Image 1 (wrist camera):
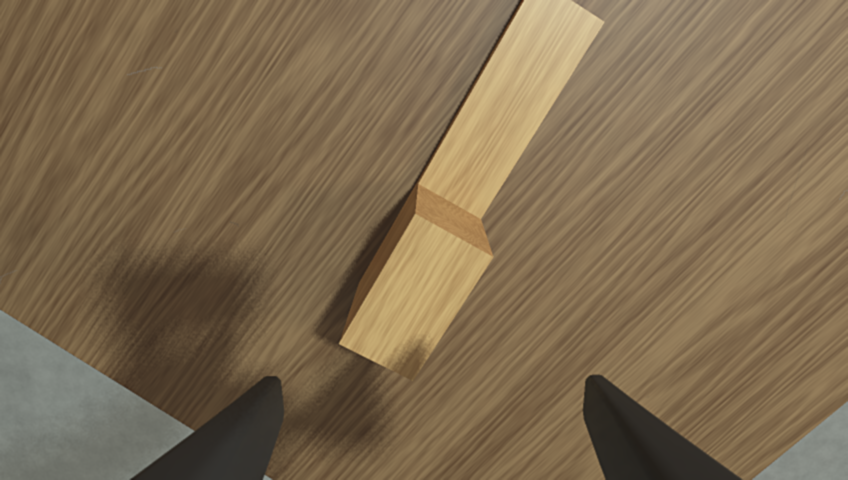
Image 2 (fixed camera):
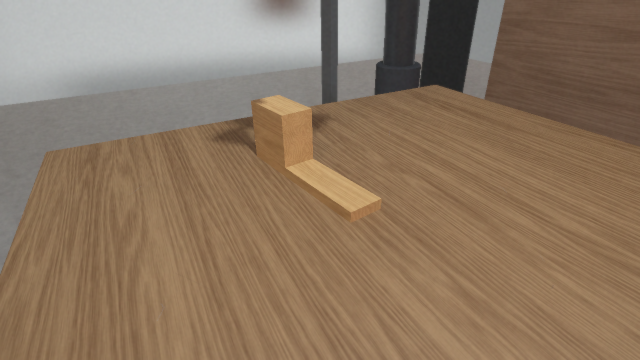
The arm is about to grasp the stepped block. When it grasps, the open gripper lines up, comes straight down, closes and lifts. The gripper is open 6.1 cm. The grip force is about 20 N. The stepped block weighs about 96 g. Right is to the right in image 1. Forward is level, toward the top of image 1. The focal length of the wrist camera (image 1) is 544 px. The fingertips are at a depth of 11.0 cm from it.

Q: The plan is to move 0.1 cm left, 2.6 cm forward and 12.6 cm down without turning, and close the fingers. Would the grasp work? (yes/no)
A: no

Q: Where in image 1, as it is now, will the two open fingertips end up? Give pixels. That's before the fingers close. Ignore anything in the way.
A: (355, 163) and (504, 162)
